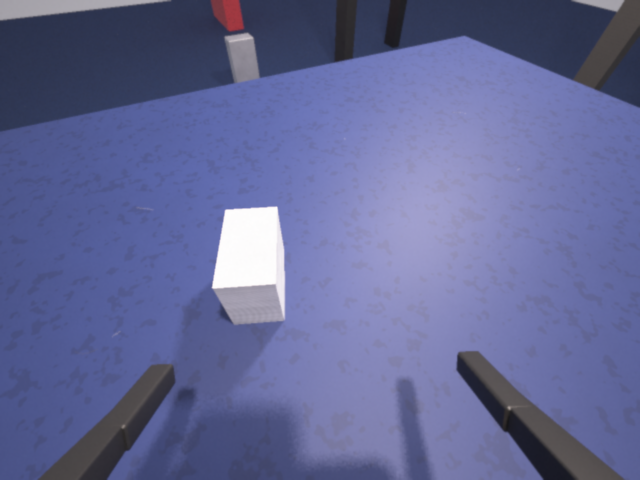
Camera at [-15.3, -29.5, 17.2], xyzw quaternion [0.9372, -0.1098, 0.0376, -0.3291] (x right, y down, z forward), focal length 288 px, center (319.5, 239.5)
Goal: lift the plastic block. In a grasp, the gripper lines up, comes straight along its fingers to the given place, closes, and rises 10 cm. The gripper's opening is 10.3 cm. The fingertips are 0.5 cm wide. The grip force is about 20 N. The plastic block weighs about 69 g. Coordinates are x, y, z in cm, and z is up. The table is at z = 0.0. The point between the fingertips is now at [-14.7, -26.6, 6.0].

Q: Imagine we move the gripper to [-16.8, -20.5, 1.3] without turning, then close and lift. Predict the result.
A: It's held firmly, and lifts cleanly.

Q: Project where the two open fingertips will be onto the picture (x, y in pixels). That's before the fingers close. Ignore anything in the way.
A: [176, 298] and [345, 291]

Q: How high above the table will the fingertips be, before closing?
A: 1.3 cm
